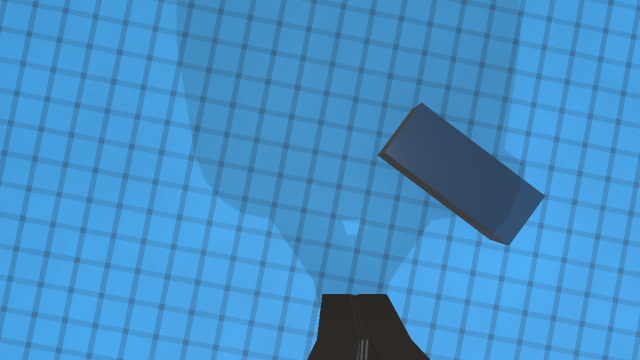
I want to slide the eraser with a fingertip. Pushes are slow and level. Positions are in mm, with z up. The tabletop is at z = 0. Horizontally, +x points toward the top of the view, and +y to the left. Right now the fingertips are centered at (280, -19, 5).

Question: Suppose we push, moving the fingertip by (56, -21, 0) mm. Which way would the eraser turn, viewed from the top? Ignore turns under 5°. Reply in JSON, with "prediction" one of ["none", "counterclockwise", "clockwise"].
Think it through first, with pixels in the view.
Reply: The push goes from (354, 311) to (414, 149).
In the view, it goes mostly up.
The center of mass is at (457, 174).
The push's line passes left of the center of mass.
Pushing up, left of the center of mass, turns it clockwise.
Answer: {"prediction": "clockwise"}
